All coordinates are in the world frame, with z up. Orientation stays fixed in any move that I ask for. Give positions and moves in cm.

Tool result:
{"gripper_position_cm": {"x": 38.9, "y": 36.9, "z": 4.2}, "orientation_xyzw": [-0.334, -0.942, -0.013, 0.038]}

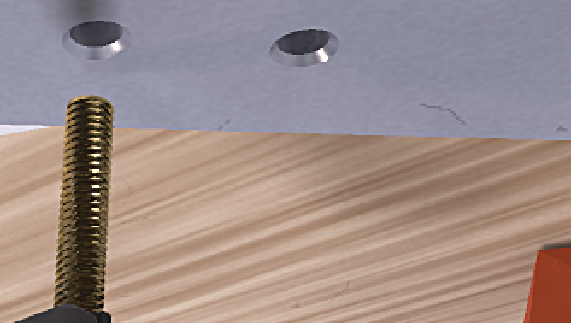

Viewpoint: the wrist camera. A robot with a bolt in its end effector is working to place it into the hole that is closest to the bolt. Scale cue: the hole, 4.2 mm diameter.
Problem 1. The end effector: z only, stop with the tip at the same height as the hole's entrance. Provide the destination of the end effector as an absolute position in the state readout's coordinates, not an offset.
{"x": 38.9, "y": 36.9, "z": 3.8}
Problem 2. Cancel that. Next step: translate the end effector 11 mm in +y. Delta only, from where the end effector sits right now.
{"x": 0.0, "y": 1.1, "z": 0.0}
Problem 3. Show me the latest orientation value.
[-0.334, -0.942, -0.013, 0.038]
